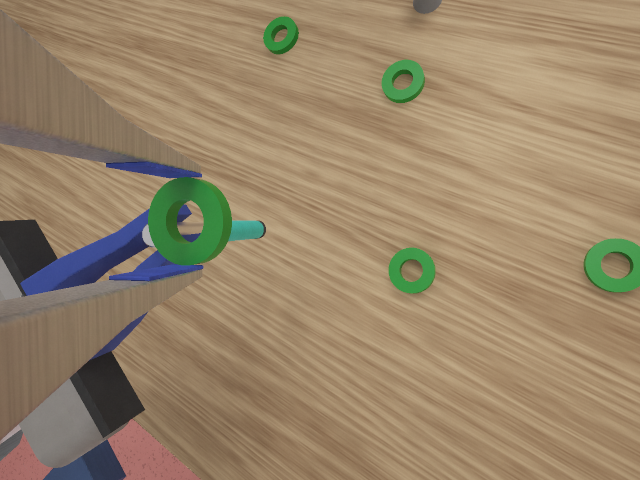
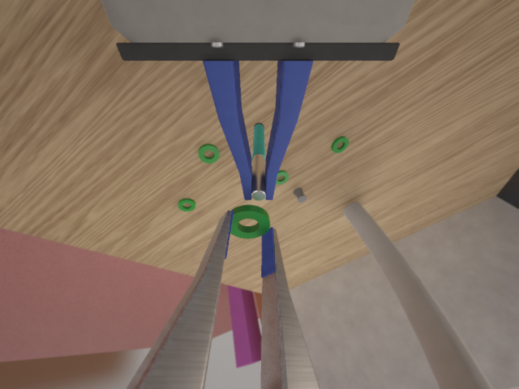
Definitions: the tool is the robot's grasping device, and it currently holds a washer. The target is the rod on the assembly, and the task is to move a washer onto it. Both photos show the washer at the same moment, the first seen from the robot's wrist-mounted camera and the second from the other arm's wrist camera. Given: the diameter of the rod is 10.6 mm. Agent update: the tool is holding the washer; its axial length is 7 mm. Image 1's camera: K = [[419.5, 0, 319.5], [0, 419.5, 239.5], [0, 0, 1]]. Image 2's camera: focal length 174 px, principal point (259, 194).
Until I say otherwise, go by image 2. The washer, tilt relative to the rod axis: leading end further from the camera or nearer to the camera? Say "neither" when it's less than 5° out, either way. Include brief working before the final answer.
If it were straight, the washer would be seen about 53° from end-on
It's seen about 50° from end-on
Its tail end leans 53 - 50 = 3° nearer to the camera, so its leading end points further from the camera
So: neither
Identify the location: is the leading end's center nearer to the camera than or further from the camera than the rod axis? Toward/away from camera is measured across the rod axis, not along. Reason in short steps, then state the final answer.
Image 2: leading end at (248, 219), rod at (258, 196)
Image 1: leading end at (194, 221), rod at (151, 234)
Let g be the gap along the axis, d the offset away from image 2's camera, and s the offset to the right in image 2
s ≈ -7.1 mm
In image 2 it looks 18.1 mm out along the axis: 0.71 g + 0.7 d + 0.03 s = 18.1
In image 1 it looks -15.9 mm out along the axis: 0.59 g - 0.71 d + 0.39 s = -15.9
Solving: g = 4.2 mm, d = 21.9 mm
So: Further
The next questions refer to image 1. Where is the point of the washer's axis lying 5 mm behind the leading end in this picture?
(187, 221)
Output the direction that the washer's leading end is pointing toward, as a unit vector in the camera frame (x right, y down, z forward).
[0.31, -0.04, 0.95]
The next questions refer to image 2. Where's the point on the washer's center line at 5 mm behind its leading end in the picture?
(248, 224)
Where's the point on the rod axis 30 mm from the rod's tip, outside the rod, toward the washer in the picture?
(258, 232)
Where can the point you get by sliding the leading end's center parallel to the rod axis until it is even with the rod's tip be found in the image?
(248, 215)
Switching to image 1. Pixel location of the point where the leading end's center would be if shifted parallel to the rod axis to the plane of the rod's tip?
(200, 221)
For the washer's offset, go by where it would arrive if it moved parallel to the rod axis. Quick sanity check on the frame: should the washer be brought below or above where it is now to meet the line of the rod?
Below
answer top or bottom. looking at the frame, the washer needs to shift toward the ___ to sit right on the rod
bottom
